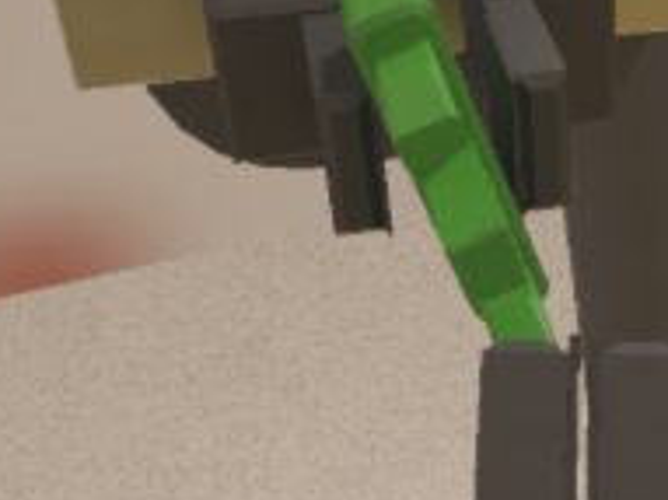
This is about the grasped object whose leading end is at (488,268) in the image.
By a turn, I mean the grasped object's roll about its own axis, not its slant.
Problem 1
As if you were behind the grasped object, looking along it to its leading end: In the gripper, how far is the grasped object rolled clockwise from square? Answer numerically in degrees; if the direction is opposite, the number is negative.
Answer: 17

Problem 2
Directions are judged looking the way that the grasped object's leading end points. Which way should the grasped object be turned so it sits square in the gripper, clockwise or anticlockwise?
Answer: Anticlockwise

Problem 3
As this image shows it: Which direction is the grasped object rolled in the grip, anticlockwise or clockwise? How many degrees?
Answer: Anticlockwise, 17°
